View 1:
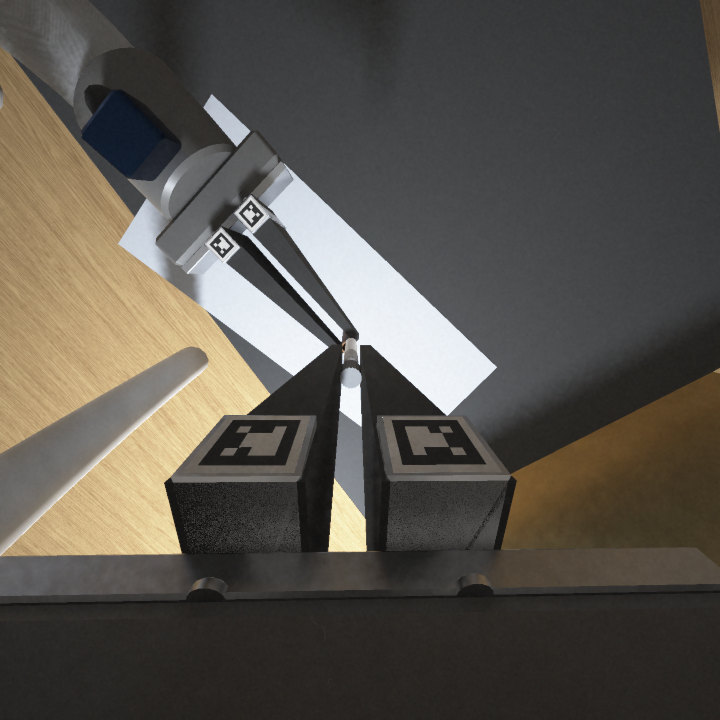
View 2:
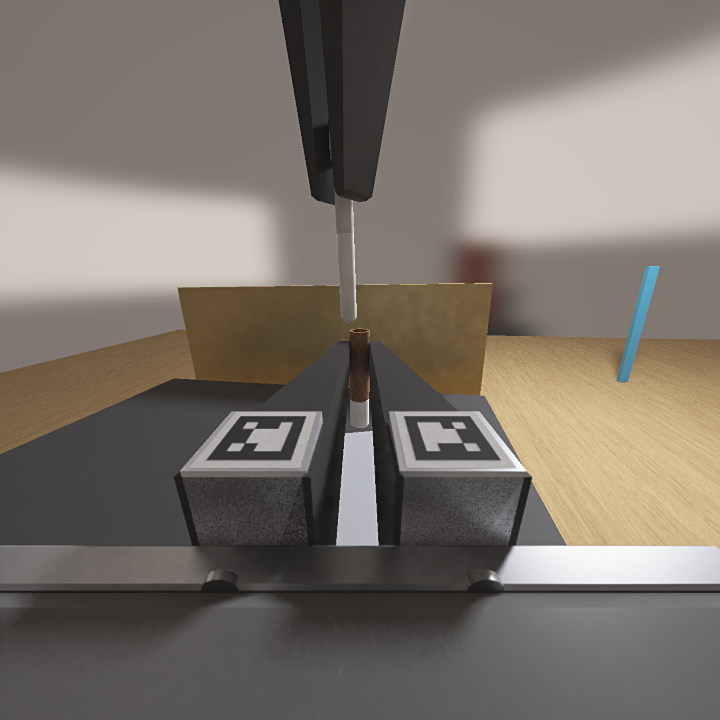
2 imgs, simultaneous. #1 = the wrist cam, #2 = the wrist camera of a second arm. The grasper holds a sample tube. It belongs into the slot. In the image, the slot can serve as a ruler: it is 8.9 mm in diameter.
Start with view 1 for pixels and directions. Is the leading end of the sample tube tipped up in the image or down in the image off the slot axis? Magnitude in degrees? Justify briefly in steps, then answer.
Leading end at [351, 342]
50 mm back along its center line: [350, 358]
If it were straight, that would be at [351, 362]
The difference has a component of 4.1 px up in the image
At about 1.57 px/mm, that's 4.1 / 1.57 = 2.6 mm
Its tail end leans asin(2.6 / 50) = 3° that way, so its leading end points down in the image
Answer: 3 degrees down
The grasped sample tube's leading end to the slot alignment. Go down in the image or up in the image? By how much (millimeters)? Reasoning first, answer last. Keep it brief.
Leading end at [351, 342], slot at [348, 347]
Gap along the axis ≈ 4.9 mm
Pushed straight in, it lands at [351, 340]
Its miss has a component of 7.0 px up in the image
Scale that way ≈ 1.22 px/mm
Offset = 7.0 / 1.22 = 5.7 mm
Answer: 5.7 mm down
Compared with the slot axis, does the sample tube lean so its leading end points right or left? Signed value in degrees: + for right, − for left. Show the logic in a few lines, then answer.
Leading end at [351, 342]
50 mm back along its center line: [350, 358]
If it were straight, that would be at [351, 362]
The difference has a component of 0.7 px left
At about 1.65 px/mm, that's 0.7 / 1.65 = 0.4 mm
Its tail end leans asin(0.4 / 50) = 0° that way
Answer: 0
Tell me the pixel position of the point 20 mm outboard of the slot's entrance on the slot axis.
[348, 354]
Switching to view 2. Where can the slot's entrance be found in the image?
[359, 330]
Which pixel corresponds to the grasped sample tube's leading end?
[349, 322]
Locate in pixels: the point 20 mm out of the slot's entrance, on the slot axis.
[359, 293]
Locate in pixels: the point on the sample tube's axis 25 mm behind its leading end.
[346, 274]
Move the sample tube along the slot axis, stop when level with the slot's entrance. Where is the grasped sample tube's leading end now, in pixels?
[349, 331]
